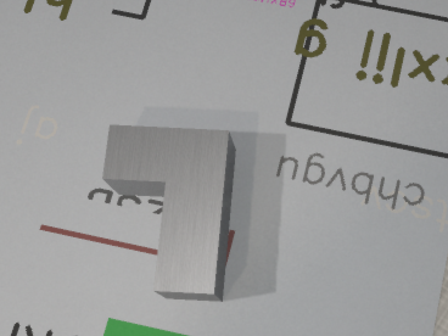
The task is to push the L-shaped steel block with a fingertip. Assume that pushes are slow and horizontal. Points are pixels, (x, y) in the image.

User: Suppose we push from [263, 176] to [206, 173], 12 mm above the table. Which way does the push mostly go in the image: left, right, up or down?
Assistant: left

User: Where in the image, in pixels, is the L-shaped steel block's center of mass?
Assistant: [182, 200]

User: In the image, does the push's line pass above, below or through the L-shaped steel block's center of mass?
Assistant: Above it

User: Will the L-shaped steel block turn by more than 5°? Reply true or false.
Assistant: true
